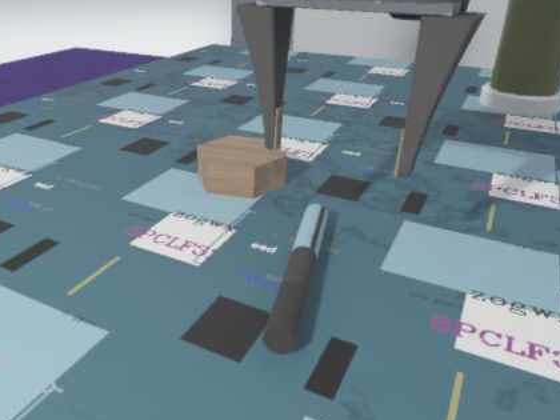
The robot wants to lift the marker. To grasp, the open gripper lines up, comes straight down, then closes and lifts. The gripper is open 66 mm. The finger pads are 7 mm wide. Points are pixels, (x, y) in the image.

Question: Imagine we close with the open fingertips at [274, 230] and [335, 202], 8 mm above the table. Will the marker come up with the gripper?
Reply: No.
